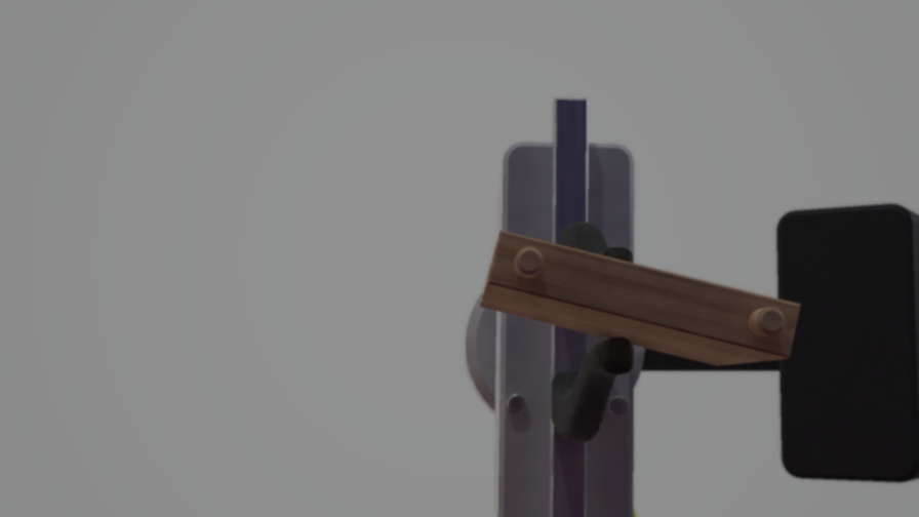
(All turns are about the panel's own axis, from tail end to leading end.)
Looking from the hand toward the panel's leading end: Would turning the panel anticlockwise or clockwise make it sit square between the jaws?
clockwise

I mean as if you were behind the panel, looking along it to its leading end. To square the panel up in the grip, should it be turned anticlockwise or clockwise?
clockwise
